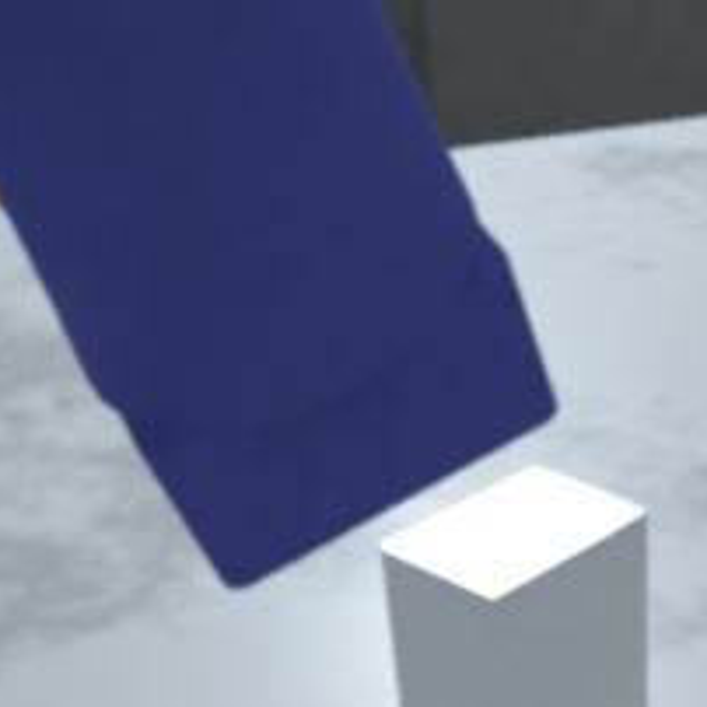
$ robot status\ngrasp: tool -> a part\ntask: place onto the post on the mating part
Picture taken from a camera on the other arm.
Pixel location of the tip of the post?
(515, 528)
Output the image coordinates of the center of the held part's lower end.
(347, 426)
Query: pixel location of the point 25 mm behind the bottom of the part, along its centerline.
(174, 70)
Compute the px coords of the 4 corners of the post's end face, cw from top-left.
(379, 546), (534, 467), (646, 510), (492, 597)
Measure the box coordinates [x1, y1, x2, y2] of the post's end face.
[379, 467, 646, 597]
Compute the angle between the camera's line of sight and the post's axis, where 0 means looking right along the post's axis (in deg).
62.5°
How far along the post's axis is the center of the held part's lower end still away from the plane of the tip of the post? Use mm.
7.8 mm
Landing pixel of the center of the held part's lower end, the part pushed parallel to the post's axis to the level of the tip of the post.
(361, 533)
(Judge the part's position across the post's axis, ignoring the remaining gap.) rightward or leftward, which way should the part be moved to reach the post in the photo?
rightward
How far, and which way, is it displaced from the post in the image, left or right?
10.6 mm left
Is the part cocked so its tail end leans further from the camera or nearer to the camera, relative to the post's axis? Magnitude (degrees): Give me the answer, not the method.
nearer, 15.5°
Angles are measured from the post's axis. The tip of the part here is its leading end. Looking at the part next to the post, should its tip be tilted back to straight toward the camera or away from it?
Its tip should be tilted back toward the camera.
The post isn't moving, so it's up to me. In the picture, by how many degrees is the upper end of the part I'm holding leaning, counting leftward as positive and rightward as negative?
14.6°
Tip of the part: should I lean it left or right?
Left.
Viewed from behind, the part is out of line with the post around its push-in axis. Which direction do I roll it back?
Counterclockwise
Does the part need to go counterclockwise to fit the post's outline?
Yes
